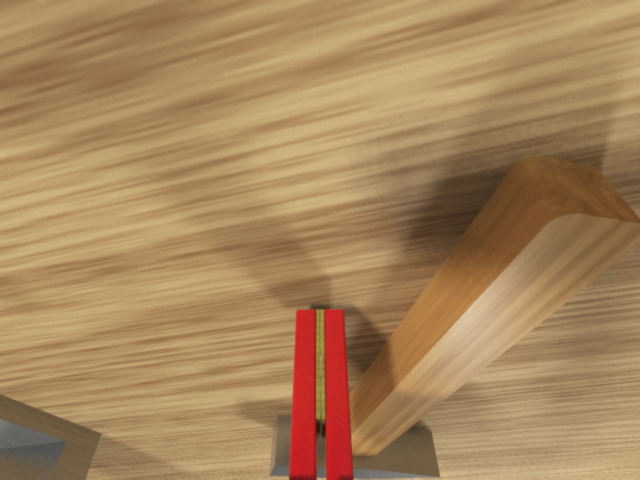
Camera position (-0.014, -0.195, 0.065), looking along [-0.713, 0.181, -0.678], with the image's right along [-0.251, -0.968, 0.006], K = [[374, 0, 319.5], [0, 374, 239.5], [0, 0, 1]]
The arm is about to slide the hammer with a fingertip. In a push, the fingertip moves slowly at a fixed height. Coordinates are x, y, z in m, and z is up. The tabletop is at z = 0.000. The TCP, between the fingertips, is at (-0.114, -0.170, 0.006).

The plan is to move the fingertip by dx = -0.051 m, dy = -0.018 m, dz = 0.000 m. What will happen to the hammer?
It slides, and turns clockwise by about 15° (seen from above).

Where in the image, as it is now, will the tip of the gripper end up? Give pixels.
(395, 380)

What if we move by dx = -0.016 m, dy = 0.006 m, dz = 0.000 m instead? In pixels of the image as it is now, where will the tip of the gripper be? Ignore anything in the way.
(315, 348)

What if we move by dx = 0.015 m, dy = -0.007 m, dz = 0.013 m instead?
(331, 334)
